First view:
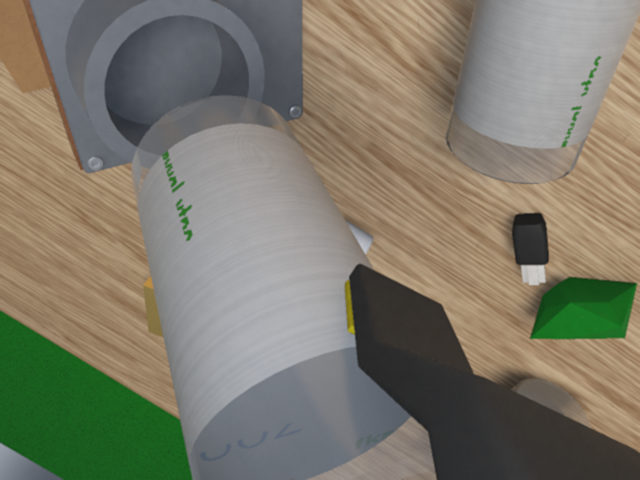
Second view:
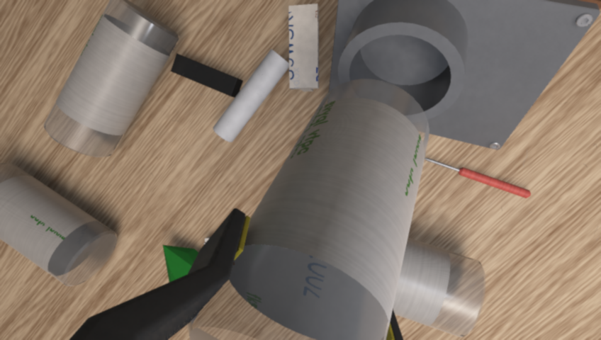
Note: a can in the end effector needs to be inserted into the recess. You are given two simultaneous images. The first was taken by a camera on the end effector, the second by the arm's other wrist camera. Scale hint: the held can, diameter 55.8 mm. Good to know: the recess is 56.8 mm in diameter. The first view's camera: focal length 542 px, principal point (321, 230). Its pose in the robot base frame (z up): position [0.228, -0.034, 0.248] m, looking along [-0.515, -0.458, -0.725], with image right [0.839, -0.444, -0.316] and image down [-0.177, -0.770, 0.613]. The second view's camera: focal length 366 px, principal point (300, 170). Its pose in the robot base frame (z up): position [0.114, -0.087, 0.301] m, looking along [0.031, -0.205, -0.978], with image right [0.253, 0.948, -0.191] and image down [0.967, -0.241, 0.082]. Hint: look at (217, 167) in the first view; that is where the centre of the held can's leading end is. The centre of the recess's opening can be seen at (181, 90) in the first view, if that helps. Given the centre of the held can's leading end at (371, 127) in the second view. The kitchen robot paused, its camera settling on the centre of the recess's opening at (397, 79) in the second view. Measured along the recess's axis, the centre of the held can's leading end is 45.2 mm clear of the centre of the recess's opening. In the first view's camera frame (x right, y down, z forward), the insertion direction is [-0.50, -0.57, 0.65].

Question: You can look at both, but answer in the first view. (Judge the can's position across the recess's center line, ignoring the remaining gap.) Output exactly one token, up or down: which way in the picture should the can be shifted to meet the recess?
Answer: up
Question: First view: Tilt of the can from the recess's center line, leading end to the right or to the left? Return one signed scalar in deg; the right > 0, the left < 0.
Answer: +9
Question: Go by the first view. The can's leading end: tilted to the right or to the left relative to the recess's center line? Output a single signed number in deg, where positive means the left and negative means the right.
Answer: -9
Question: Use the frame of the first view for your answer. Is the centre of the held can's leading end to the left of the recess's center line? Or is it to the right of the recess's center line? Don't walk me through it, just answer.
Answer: left
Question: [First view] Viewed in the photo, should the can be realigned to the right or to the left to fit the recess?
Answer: Right
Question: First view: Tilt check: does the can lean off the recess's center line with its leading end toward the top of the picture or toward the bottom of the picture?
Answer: up
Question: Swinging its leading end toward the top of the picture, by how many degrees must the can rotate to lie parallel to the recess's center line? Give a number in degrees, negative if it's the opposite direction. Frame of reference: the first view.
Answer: -4
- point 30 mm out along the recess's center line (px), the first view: (210, 125)
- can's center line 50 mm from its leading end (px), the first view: (258, 272)
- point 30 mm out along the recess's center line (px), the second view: (388, 115)
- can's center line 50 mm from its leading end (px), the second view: (342, 198)
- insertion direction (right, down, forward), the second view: [0.31, -0.78, 0.55]
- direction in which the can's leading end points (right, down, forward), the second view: [0.36, -0.65, 0.66]
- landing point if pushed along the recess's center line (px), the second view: (386, 70)
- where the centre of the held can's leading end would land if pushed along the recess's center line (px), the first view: (174, 110)
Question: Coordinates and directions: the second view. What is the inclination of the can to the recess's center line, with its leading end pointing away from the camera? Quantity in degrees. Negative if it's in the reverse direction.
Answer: +9
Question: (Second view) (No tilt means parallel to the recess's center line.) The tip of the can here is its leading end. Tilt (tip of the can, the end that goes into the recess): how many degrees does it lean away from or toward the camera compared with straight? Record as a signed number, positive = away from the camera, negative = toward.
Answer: 9°
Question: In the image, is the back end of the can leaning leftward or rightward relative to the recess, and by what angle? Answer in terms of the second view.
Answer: Leftward, 4°
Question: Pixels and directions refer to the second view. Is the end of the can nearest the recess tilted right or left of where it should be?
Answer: right
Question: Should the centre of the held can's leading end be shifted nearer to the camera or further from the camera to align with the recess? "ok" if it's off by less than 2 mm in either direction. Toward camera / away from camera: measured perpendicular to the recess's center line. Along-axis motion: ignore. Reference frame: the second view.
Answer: further
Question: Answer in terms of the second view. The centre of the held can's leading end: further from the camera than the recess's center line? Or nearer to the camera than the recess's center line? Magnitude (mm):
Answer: nearer, 4 mm
